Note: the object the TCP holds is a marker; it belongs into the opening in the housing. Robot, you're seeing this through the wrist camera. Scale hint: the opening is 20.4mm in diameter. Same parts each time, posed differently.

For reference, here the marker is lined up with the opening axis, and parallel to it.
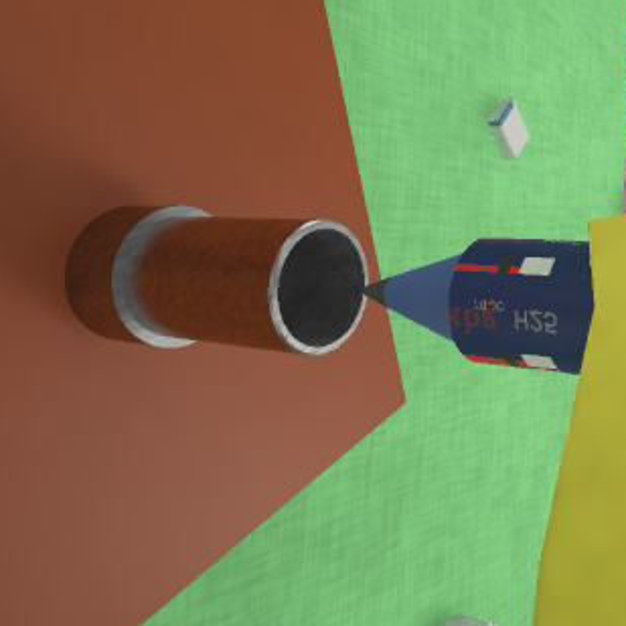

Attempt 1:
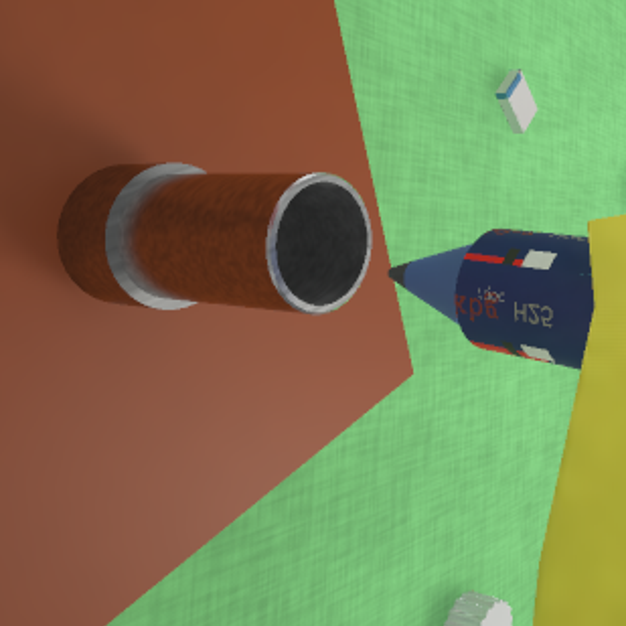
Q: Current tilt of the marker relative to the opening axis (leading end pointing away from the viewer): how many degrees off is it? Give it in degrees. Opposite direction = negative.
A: 6
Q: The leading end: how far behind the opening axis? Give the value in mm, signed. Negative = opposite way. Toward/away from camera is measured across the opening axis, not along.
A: 10.7

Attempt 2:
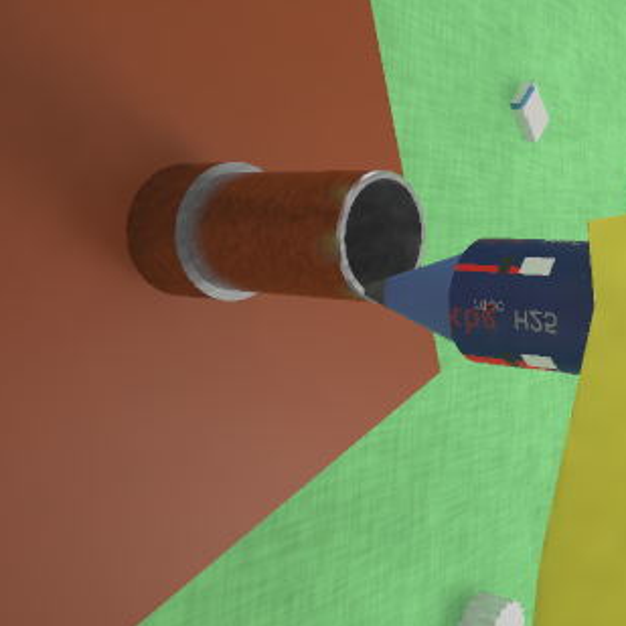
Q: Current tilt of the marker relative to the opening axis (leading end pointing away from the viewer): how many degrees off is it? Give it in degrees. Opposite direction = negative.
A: 0
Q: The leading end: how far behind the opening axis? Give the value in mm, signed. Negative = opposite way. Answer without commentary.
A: -6.1

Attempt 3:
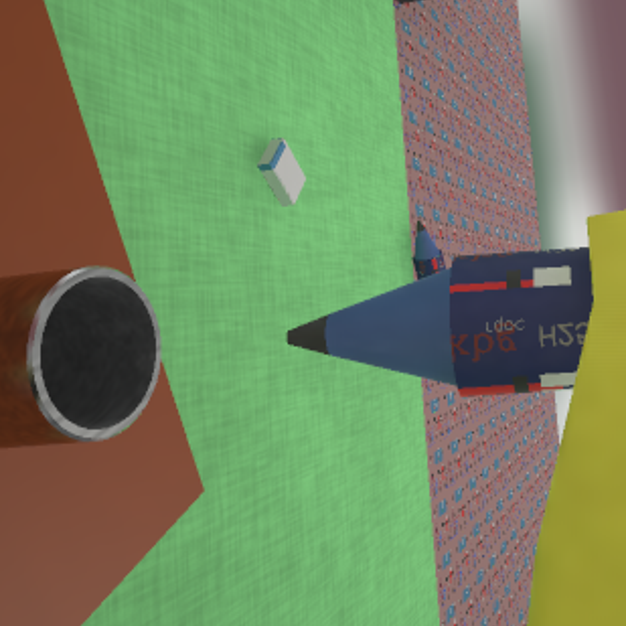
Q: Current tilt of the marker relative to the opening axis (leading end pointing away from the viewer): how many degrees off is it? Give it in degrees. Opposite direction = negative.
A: -12
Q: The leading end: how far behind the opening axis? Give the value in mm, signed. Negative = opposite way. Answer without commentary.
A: 4.5

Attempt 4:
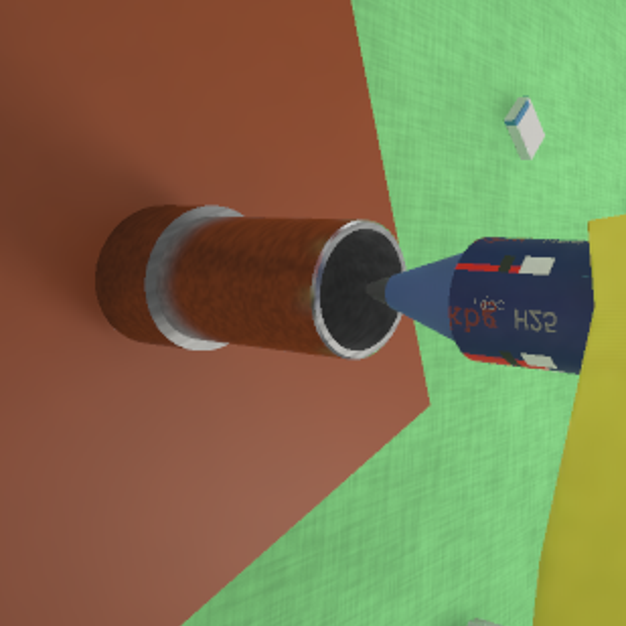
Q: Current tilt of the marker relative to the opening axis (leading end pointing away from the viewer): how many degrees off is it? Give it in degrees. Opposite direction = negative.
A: 0
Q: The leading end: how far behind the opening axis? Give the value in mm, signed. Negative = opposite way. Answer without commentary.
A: -0.1

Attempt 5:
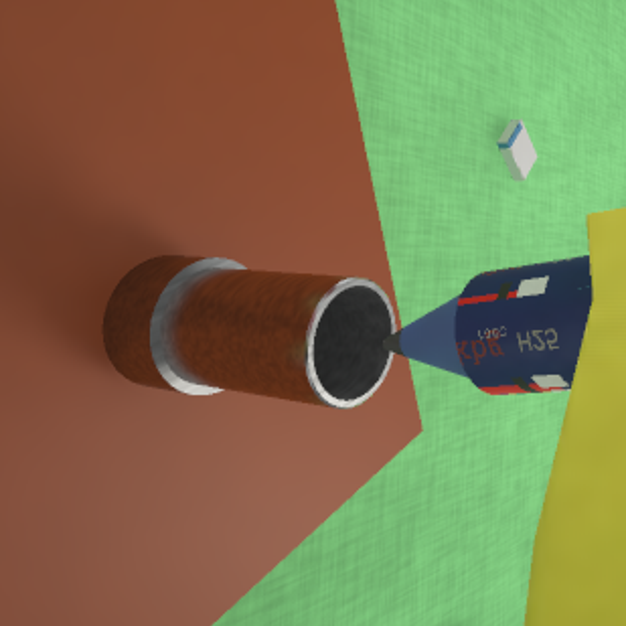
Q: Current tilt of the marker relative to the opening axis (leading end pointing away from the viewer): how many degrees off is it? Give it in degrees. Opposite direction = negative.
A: 6
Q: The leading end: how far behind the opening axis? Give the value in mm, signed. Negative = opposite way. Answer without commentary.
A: -3.1

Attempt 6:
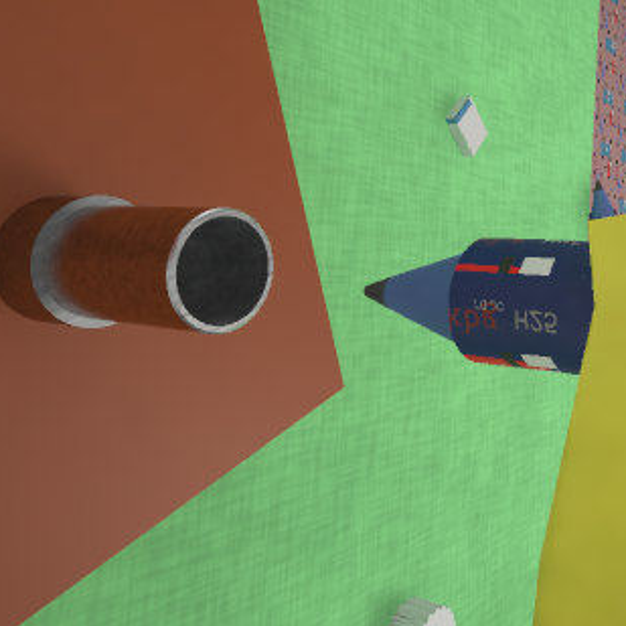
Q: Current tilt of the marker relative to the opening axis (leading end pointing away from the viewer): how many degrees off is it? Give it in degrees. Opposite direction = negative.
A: 0
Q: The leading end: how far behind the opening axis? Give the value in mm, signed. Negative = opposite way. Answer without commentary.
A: 1.1

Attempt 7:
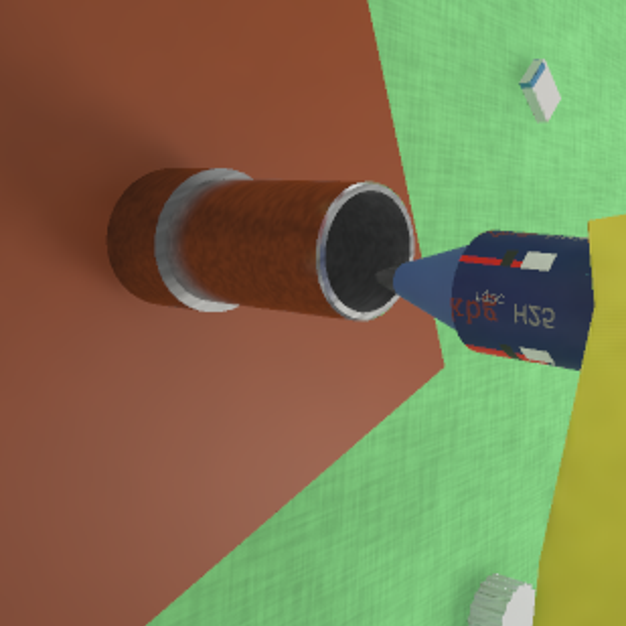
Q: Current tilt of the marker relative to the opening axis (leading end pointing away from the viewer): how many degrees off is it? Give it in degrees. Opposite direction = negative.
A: 2
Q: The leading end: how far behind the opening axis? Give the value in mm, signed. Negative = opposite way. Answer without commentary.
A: 2.6
